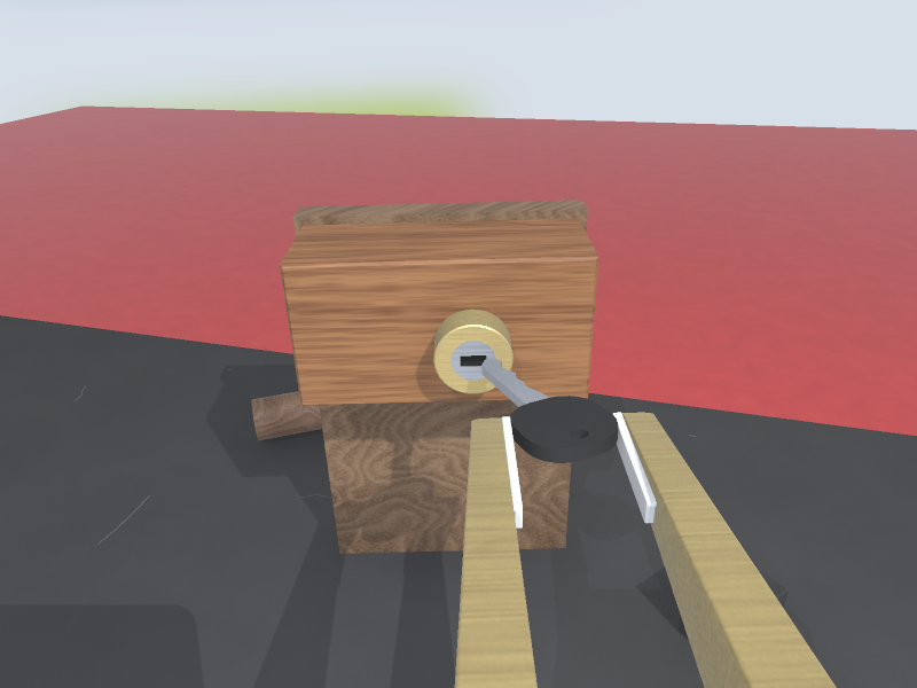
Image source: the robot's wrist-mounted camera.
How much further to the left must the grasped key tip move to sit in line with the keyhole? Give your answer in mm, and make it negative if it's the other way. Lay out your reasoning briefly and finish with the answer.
Tip at [488, 363], keyhole at [473, 360]
Gap along the axis ≈ 1.7 mm
Pushed straight in, it lands at [487, 360]
Its miss has a component of 14.3 px to the right
Scale that way ≈ 3.57 px/mm
Offset = 14.3 / 3.57 = 4.0 mm
Answer: +4.0

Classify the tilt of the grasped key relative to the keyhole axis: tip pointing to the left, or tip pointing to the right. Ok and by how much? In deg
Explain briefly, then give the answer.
Tip at [488, 363]
50 mm back along its center line: [587, 447]
If it were straight, that would be at [499, 478]
The difference has a component of 91.2 px to the right
At about 4.67 px/mm, that's 91.2 / 4.67 = 19.5 mm
Its rear end leans asin(19.5 / 50) = 23° that way, so its tip points to the left
Answer: 23° left

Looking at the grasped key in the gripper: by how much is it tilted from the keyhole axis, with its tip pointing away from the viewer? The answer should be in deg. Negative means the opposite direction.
+4

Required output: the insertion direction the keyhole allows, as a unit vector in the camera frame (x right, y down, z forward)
[-0.01, -0.47, 0.88]

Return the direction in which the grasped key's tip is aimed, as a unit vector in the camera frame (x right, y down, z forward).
[-0.39, -0.34, 0.85]

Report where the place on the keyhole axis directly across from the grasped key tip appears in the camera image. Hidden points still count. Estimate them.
[473, 363]
